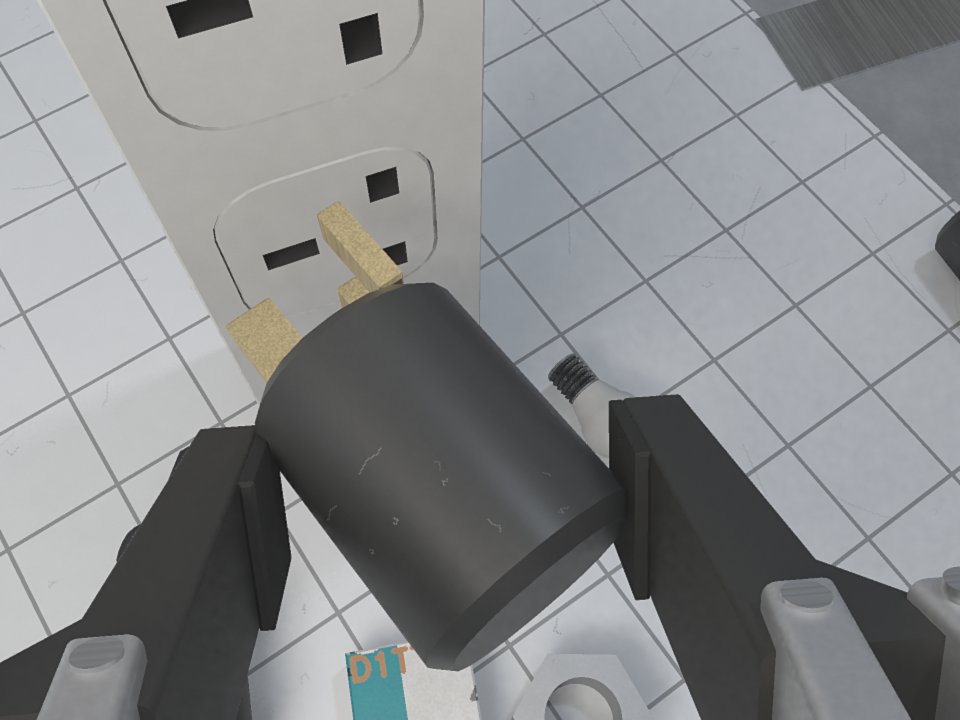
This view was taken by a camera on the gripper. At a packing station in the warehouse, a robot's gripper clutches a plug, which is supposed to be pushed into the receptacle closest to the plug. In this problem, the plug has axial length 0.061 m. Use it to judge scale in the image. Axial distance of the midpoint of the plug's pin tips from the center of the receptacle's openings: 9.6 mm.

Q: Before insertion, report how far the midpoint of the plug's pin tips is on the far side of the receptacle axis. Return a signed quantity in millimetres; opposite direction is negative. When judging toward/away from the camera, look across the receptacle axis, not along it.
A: -6.1

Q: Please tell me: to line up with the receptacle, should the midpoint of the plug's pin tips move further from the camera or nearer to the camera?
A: further

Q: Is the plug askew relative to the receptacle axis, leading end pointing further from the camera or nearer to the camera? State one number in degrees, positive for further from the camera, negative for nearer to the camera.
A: 0

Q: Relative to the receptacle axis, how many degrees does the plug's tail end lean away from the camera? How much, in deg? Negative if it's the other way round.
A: 0

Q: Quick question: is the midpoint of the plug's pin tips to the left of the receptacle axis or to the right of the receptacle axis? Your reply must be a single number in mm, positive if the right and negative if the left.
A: -9.6

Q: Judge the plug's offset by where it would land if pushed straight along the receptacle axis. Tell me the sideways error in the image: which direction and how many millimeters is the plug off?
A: Left, 9.6 mm

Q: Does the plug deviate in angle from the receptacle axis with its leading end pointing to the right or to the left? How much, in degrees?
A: left, 17°

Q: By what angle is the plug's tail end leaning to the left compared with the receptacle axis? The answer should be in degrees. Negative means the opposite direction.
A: -17

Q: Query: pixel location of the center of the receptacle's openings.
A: (334, 240)

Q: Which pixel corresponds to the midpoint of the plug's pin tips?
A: (289, 289)

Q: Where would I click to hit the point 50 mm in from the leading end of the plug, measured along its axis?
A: (491, 534)

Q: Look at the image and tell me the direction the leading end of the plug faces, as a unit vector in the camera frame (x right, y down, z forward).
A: [-0.63, -0.71, 0.33]

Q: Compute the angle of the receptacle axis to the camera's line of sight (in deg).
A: 58°

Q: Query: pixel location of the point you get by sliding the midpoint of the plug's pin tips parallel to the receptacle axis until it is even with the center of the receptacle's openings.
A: (271, 240)

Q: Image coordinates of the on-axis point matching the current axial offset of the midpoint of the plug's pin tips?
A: (352, 287)
